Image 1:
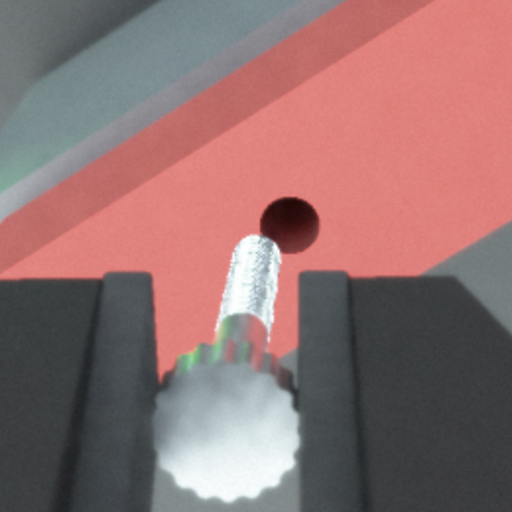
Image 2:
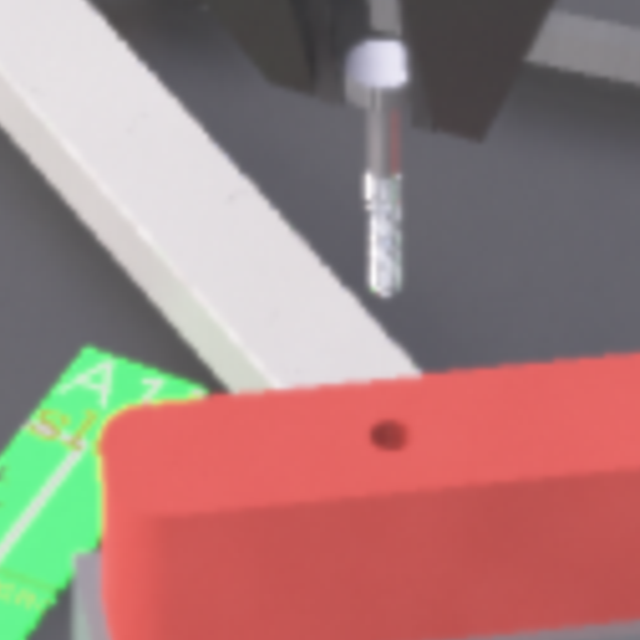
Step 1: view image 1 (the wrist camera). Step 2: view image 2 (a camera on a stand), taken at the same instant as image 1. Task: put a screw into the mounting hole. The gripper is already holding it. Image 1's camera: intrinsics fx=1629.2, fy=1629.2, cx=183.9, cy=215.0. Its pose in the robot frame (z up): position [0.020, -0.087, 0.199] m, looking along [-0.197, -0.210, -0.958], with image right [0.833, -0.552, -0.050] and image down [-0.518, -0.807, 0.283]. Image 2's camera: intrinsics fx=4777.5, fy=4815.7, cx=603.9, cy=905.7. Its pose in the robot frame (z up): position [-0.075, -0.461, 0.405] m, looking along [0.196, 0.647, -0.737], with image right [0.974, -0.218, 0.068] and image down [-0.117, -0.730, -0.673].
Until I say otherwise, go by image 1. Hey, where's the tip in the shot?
(257, 256)

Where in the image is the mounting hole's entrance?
(289, 225)

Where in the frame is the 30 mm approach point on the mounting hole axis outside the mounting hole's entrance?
(296, 385)

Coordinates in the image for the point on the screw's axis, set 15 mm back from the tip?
(240, 344)

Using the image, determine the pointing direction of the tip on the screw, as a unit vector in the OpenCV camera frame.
[0.10, -0.29, 0.95]

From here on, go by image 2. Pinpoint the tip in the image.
(386, 285)

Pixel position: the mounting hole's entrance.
(390, 435)

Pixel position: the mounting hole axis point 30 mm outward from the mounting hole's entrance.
(401, 196)

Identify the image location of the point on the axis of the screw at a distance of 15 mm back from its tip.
(383, 161)

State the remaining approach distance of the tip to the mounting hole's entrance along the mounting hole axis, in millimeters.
16.1 mm

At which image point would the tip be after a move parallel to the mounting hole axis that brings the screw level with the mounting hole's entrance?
(380, 411)

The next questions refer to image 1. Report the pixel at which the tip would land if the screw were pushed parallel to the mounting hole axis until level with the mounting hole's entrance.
(258, 187)

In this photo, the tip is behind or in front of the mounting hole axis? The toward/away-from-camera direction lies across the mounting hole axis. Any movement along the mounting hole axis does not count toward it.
In front

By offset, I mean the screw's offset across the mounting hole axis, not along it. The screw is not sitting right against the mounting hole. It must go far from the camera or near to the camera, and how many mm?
Far from the camera, by 2.9 mm.

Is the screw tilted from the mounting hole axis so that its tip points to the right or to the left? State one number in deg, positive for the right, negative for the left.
3

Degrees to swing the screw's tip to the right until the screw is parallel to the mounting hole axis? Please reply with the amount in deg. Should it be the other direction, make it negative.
-3

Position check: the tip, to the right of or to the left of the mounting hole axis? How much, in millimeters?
2.2 mm left
